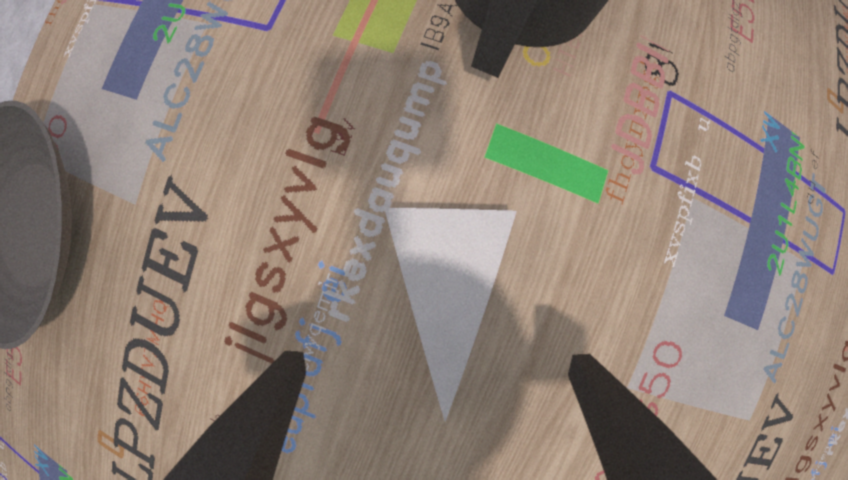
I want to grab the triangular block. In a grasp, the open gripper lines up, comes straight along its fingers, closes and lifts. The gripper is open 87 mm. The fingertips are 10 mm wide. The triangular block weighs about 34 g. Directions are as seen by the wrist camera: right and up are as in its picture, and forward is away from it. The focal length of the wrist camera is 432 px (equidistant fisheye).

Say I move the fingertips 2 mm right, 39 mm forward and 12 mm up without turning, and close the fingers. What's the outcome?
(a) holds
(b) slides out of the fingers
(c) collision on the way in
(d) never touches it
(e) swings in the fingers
a

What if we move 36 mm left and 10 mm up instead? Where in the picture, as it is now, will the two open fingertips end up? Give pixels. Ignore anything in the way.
[207, 326] and [464, 339]
